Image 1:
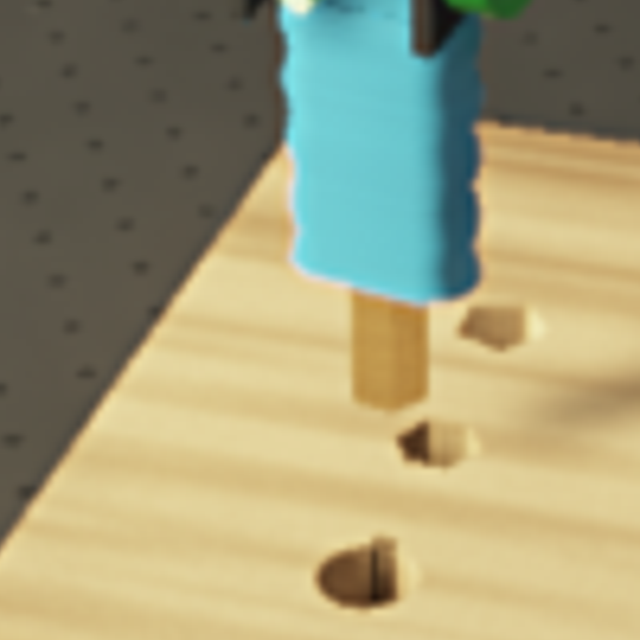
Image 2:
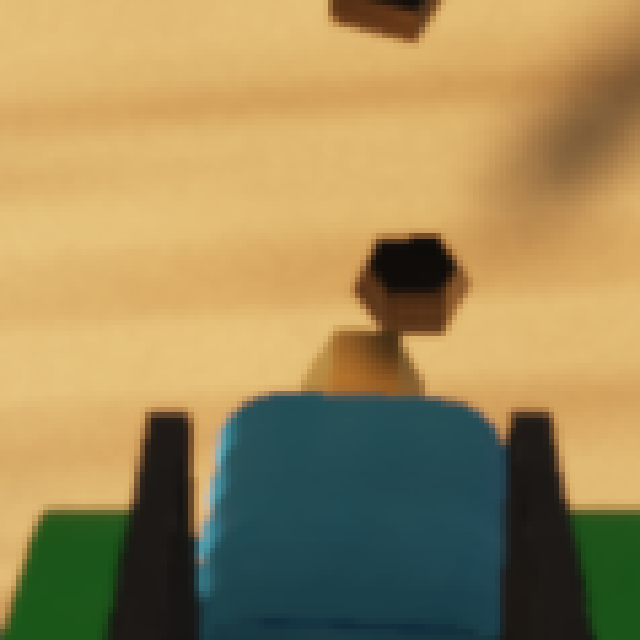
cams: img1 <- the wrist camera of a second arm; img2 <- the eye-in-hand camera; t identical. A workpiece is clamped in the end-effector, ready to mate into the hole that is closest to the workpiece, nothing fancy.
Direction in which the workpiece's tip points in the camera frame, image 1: [0.01, 0.84, 0.55]
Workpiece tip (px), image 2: (364, 377)
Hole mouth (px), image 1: (437, 443)
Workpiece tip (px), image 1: (390, 389)
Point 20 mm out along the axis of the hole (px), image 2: (406, 419)
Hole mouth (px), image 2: (411, 286)
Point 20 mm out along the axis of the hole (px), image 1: (431, 231)
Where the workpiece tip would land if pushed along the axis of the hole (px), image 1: (392, 458)
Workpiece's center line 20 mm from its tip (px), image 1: (385, 172)
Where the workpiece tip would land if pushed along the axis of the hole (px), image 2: (367, 335)
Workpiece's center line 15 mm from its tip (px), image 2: (360, 490)
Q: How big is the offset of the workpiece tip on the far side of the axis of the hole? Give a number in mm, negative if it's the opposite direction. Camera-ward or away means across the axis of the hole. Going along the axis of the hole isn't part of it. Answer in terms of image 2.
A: 3.2
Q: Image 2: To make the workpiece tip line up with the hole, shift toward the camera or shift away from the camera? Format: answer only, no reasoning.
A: Toward
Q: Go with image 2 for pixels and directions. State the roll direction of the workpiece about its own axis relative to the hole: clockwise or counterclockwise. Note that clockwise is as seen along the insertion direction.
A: Clockwise
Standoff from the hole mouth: 6.7 mm
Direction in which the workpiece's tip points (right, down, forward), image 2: [-0.02, -0.49, 0.87]
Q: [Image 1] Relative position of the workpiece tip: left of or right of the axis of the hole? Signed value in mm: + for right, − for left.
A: -3.6
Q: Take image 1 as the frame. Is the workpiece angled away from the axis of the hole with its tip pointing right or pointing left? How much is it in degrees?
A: 1° left
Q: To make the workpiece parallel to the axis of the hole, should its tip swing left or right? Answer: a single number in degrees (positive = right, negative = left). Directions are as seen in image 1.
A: 1
